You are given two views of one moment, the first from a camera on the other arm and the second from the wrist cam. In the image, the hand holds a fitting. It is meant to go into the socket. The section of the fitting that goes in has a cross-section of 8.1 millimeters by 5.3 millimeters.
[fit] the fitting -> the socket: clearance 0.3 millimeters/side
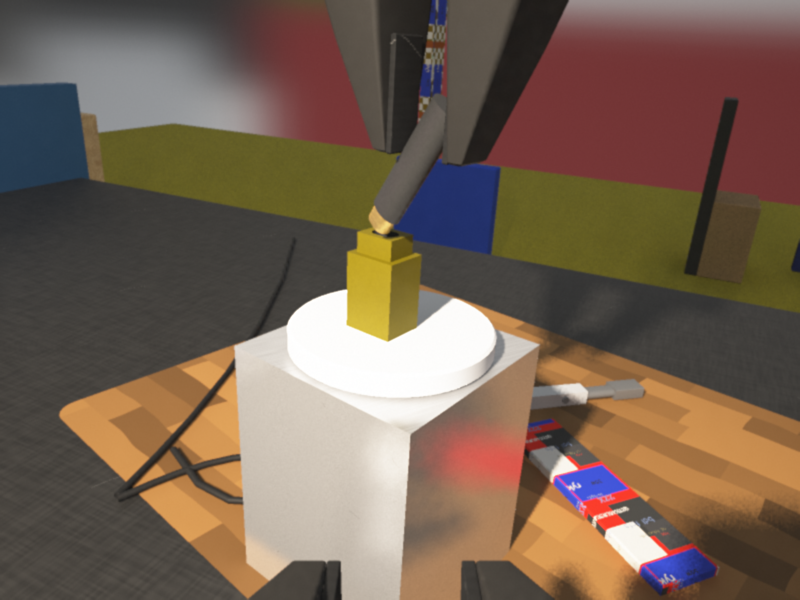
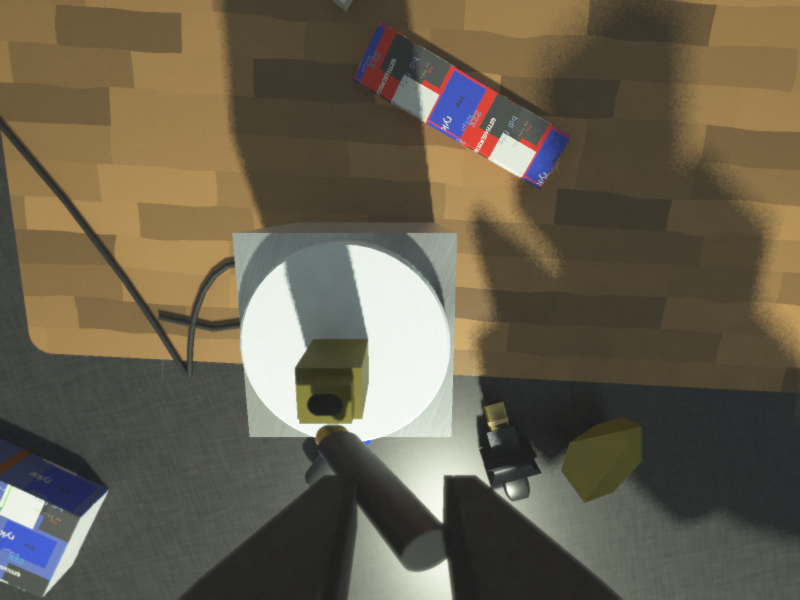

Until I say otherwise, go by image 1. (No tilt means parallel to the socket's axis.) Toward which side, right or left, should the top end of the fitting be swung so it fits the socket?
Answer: left

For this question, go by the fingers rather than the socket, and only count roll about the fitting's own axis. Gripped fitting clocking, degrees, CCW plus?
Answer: -17°

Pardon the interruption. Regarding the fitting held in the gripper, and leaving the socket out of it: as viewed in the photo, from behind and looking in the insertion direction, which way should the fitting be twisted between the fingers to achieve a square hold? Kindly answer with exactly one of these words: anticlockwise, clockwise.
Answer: anticlockwise

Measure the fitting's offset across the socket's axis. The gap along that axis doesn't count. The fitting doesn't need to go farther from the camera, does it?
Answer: Yes, it does.

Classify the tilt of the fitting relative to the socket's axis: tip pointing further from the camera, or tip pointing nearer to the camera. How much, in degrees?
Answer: Further, 22°

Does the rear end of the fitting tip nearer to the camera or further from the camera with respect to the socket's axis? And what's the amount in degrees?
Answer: Nearer, 22°

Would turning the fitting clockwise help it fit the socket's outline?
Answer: No.
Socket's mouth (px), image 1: (385, 233)
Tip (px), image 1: (378, 224)
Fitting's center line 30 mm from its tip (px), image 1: (429, 139)
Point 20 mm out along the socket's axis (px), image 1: (388, 164)
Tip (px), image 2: (330, 434)
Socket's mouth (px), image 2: (324, 405)
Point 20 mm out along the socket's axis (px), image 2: (306, 452)
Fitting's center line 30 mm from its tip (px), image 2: (397, 512)
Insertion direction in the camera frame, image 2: [0.00, -0.22, 0.98]
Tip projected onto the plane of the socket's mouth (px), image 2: (333, 426)
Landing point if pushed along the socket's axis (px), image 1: (378, 238)

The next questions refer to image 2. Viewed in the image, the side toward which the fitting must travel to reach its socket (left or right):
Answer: Left

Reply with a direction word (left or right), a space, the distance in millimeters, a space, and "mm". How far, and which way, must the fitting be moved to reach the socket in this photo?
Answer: left 3.6 mm
